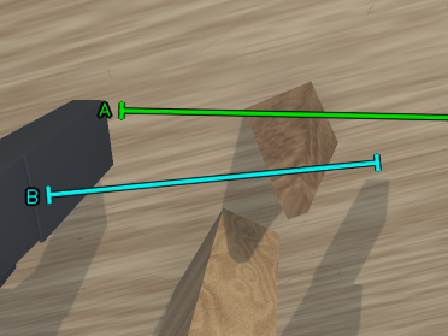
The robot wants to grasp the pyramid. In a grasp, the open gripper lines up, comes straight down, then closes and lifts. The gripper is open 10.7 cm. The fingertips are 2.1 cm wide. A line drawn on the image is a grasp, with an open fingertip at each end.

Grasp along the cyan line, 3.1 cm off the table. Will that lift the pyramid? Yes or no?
Yes
